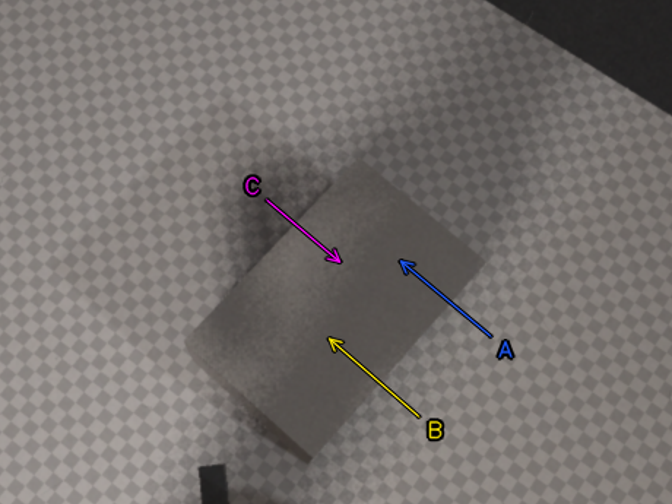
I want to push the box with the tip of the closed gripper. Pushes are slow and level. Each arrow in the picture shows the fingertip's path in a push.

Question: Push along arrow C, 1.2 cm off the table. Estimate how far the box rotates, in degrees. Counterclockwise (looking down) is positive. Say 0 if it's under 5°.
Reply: -22
